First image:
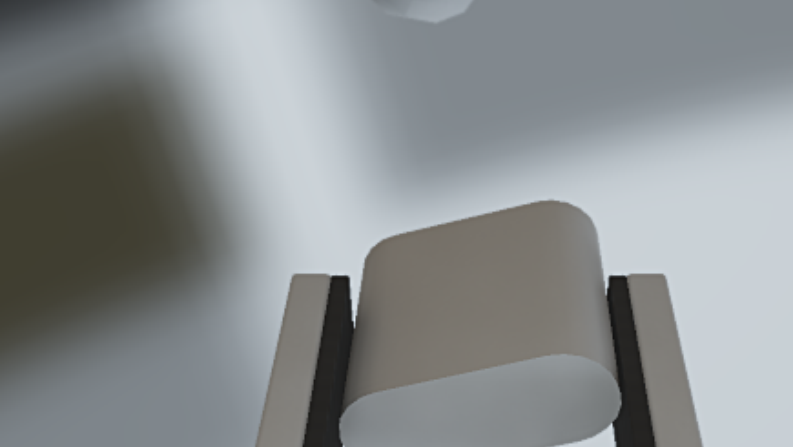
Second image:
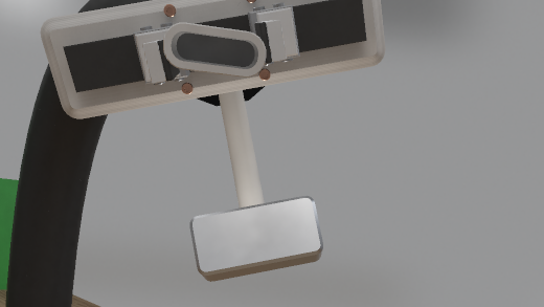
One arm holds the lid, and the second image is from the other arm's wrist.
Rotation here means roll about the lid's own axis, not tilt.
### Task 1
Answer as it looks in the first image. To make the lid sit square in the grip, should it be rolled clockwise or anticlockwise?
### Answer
Clockwise
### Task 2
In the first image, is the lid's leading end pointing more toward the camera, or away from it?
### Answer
Away
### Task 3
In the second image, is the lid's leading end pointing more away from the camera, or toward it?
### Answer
Toward
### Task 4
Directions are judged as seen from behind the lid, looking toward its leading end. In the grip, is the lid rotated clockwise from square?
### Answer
No
